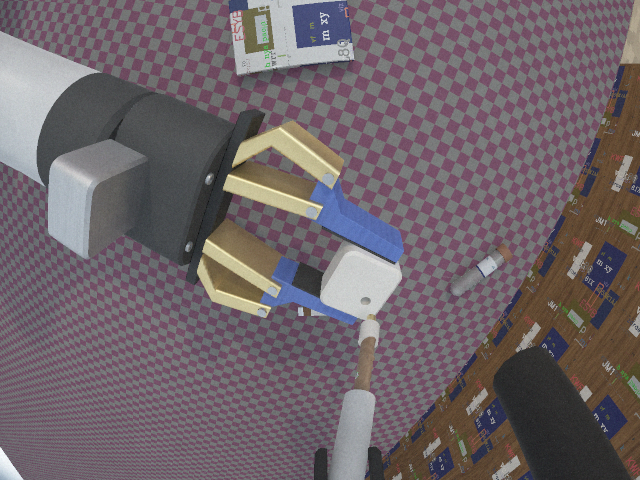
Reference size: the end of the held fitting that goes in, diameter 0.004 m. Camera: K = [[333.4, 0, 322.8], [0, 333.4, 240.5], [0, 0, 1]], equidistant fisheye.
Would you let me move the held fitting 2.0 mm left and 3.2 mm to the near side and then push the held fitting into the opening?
No. Swing the held fitting's rear end 8 degrees right and 3 degrees to the near side, pivoting on its tip. Then make that move, and guide it straight in.
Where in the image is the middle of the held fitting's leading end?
(371, 317)
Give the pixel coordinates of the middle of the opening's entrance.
(365, 301)
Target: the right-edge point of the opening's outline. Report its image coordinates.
(370, 300)
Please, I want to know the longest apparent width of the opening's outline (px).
10 px
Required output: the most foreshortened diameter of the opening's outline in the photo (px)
8 px
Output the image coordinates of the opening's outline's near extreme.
(365, 297)
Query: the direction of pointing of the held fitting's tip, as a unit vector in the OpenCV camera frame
[0.20, -0.51, 0.84]
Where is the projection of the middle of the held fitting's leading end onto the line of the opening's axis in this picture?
(366, 311)
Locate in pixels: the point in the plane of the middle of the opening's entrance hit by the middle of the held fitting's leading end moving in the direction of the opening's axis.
(370, 306)
